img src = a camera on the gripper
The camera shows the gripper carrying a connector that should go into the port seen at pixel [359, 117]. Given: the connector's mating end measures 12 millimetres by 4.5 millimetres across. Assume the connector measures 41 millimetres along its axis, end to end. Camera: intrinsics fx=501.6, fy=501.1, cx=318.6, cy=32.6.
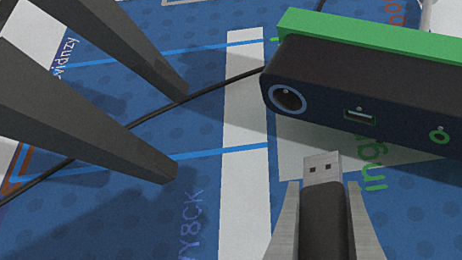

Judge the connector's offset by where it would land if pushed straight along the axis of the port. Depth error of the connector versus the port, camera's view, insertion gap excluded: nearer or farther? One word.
nearer

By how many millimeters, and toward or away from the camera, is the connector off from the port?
16.5 mm toward the camera.

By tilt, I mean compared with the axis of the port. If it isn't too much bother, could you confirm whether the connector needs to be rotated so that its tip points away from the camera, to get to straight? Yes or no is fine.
No

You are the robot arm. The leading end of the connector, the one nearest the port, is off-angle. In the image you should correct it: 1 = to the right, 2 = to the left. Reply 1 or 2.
1

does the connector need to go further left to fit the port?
no

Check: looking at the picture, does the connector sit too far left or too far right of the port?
Too far left

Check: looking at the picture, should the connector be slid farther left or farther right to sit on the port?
Farther right

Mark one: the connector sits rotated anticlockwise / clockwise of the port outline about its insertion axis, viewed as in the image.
anticlockwise

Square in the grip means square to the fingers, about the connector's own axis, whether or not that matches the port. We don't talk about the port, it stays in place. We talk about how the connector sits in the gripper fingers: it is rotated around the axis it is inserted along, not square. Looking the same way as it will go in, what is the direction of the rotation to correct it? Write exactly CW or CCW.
CW
